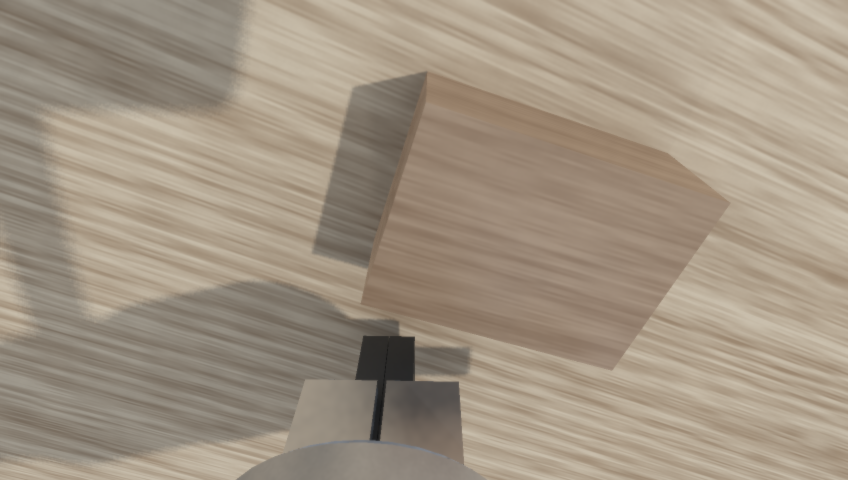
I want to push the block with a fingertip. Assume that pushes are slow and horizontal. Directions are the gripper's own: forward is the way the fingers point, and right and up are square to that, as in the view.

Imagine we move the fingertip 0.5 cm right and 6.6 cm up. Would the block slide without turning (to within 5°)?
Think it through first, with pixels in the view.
The push goes from (390, 354) to (405, 126).
In the view, it goes mostly up.
The center of mass is at (522, 224). Projected to the push's height, it's at (517, 212).
The push's line passes left of the center of mass.
Pushing up, left of the center of mass, turns it clockwise.
Answer: No

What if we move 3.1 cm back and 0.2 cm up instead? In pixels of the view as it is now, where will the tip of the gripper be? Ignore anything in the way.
(379, 440)
